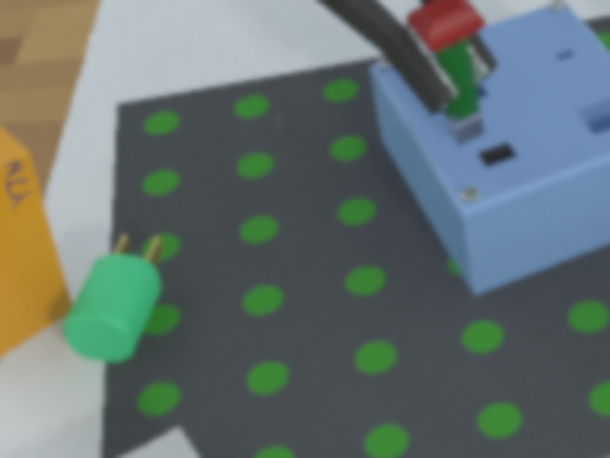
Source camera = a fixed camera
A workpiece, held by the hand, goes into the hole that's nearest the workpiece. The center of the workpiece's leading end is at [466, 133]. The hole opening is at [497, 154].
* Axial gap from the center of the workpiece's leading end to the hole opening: 7 mm
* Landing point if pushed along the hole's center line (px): [468, 147]
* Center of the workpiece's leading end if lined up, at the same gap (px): [495, 140]

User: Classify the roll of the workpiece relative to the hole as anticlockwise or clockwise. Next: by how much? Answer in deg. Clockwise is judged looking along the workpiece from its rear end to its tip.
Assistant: Unclear from this view: somewhere between 26° clockwise and 11° anticlockwise. I'd look again from closer, or from another side.

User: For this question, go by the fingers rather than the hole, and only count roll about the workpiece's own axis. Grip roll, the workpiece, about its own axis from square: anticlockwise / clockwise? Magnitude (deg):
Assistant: Unclear from this view: probably between 22° clockwise and 15° anticlockwise. A closer look or another angle would help.

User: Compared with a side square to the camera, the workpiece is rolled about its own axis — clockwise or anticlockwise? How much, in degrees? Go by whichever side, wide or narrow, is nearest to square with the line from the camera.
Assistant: Can't tell exactly from this view: somewhere between 0° and 37° anticlockwise. A closer look or another angle would help.

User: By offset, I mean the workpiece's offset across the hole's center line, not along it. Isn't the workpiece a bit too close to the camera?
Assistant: No

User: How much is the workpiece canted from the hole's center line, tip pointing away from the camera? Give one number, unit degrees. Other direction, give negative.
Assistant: +8

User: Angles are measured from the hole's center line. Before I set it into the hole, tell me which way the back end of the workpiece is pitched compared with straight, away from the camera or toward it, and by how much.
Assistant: Toward the camera by 8°

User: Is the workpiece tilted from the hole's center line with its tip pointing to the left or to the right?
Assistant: Right

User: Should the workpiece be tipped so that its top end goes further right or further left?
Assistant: right
